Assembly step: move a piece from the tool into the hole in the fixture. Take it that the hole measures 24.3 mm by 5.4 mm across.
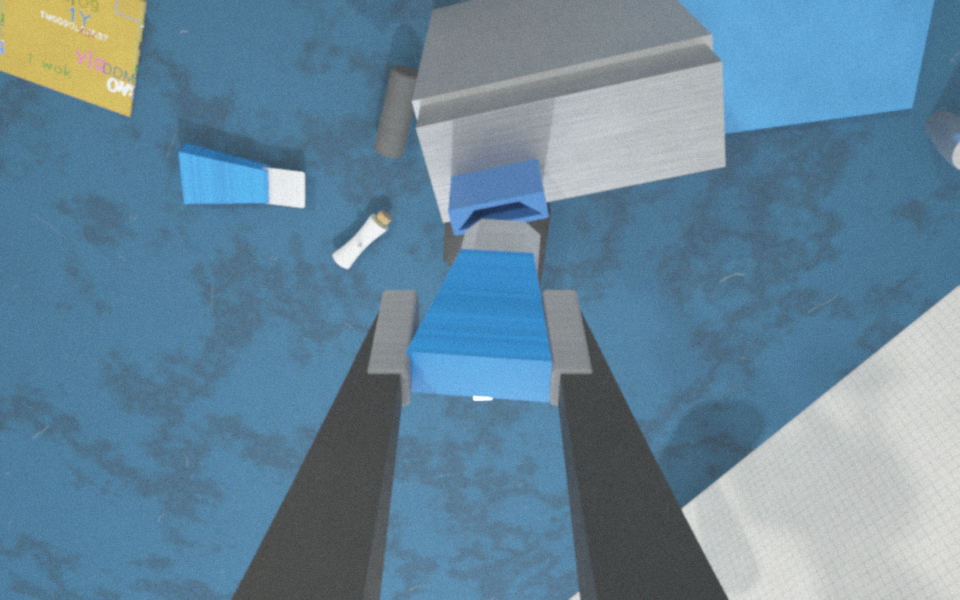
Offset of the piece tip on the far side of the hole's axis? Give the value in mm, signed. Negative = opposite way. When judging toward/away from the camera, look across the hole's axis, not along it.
-2.0
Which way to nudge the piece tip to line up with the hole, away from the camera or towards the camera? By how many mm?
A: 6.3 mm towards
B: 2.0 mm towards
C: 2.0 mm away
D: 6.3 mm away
C
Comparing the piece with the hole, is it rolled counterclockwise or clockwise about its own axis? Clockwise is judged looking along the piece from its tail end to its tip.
Clockwise
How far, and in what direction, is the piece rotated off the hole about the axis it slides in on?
13 degrees clockwise
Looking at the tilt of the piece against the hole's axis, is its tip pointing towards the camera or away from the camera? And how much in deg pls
Towards, 1°
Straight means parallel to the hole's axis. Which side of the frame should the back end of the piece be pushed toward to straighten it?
Right
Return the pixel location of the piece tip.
(503, 225)
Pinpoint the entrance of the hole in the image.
(498, 214)
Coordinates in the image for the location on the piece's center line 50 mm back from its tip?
(483, 345)
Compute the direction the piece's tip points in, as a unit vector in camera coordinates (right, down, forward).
[0.11, -0.58, 0.80]
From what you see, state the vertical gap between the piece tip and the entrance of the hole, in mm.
10.6 mm
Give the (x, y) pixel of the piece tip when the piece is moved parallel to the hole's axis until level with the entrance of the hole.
(502, 207)
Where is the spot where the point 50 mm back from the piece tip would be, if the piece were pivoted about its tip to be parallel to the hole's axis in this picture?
(509, 342)
